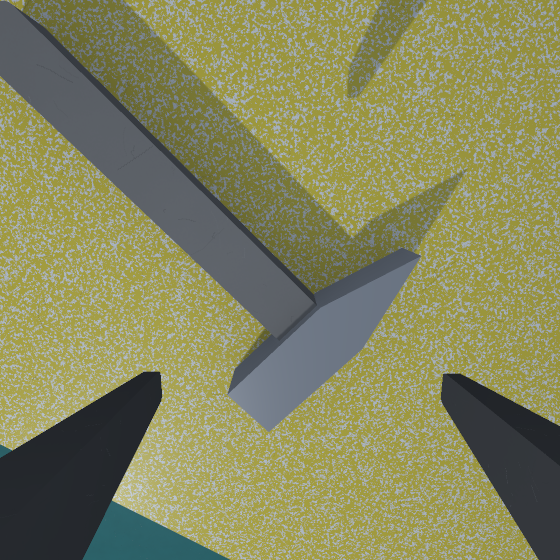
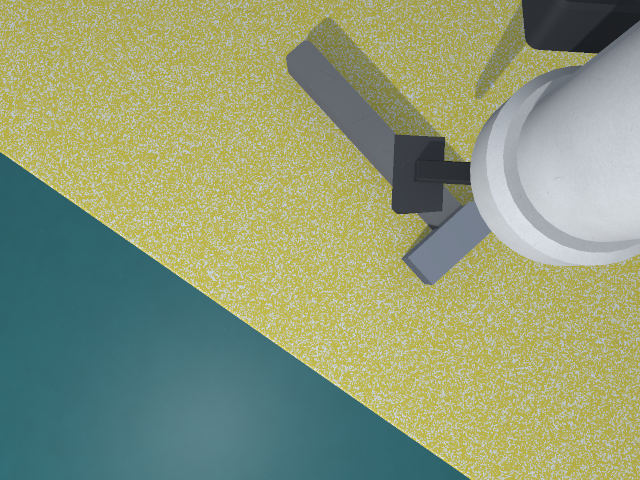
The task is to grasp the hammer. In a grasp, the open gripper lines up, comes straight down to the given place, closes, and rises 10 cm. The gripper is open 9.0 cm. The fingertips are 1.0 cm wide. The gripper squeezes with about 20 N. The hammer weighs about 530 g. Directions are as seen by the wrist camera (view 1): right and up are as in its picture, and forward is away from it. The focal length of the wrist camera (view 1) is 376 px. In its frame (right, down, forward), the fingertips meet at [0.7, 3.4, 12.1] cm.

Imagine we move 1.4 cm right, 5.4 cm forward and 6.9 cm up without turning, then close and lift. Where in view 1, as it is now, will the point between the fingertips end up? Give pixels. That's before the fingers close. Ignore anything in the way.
[324, 204]

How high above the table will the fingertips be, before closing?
0.7 cm

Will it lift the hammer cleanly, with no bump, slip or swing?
No.

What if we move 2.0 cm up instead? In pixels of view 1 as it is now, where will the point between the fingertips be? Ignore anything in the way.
[300, 323]

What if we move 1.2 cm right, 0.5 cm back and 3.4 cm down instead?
[339, 500]

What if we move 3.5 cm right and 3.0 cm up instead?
[408, 292]

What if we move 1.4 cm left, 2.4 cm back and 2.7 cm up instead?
[251, 305]
